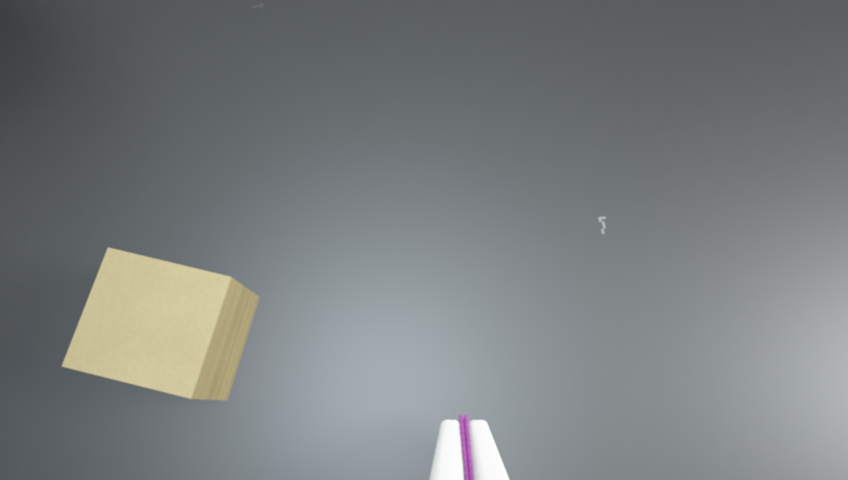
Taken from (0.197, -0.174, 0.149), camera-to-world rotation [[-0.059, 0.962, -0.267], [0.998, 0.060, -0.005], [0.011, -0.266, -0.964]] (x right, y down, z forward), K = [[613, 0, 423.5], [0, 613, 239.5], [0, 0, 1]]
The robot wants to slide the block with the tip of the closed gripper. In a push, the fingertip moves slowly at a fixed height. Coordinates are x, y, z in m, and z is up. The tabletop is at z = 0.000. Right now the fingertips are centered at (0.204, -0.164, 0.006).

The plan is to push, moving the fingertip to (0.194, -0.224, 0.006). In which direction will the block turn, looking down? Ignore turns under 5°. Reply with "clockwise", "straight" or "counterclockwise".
clockwise

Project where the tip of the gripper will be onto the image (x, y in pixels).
(196, 379)

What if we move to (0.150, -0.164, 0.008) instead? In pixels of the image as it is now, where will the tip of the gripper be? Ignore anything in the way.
(471, 210)
